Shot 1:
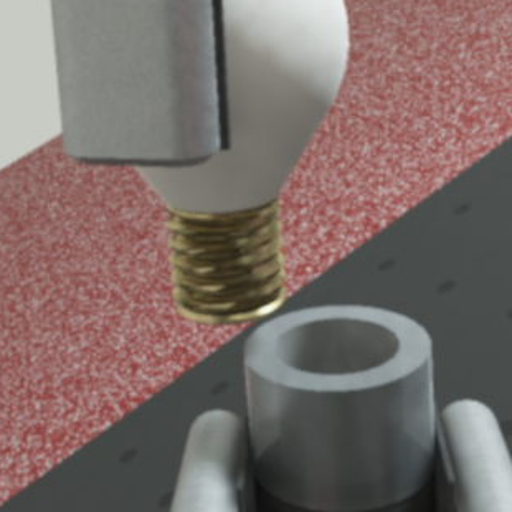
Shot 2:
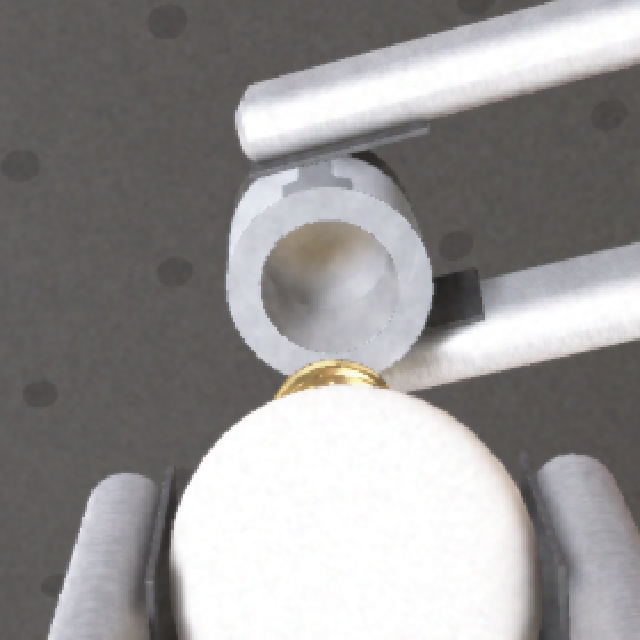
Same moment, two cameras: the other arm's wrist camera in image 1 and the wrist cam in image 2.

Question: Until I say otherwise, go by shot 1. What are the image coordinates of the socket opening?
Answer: (336, 345)

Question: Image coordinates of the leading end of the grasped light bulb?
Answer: (230, 302)

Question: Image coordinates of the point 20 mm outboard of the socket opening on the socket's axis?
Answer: (327, 184)

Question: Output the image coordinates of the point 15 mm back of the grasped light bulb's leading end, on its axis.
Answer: (221, 184)

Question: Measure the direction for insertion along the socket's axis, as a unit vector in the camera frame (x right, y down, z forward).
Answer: [0.07, 0.97, 0.23]

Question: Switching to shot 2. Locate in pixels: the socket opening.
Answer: (329, 286)

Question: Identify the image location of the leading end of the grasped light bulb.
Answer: (336, 417)

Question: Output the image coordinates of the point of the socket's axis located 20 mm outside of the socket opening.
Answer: (337, 356)

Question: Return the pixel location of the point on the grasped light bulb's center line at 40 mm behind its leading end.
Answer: (358, 623)

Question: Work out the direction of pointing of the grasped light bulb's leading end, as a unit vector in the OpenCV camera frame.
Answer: [0.07, -0.16, 0.98]

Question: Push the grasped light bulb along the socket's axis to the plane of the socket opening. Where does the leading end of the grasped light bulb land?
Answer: (334, 399)

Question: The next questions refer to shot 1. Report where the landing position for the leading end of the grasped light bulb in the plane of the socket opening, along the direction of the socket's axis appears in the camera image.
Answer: (233, 338)

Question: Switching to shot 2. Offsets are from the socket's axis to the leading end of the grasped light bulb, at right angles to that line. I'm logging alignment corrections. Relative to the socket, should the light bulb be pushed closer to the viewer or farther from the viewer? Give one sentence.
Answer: It should be pushed closer to the viewer.

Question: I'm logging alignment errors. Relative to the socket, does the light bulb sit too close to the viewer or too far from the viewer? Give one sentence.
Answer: It sits too far from the viewer.
